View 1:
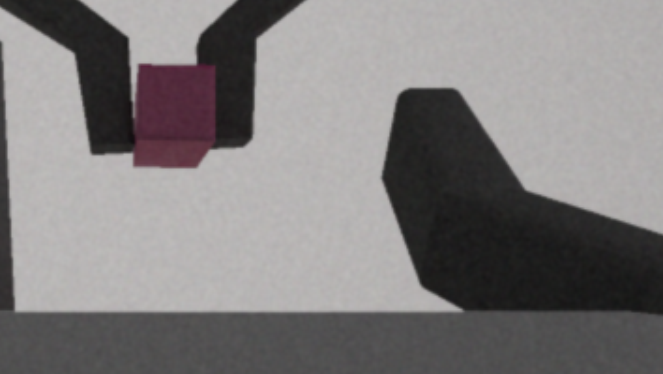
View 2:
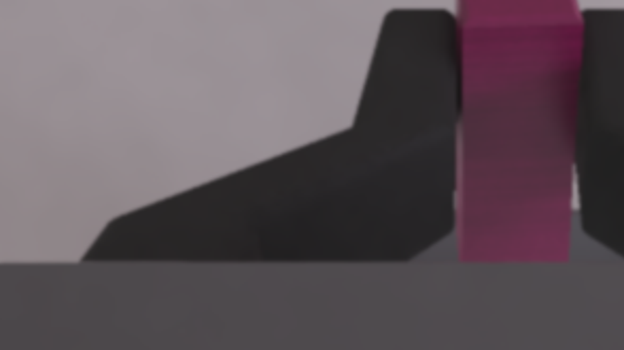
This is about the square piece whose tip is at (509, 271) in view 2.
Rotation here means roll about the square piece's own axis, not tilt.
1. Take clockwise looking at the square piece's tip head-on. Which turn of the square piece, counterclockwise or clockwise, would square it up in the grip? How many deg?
4° counterclockwise

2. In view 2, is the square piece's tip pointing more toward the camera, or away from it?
Away
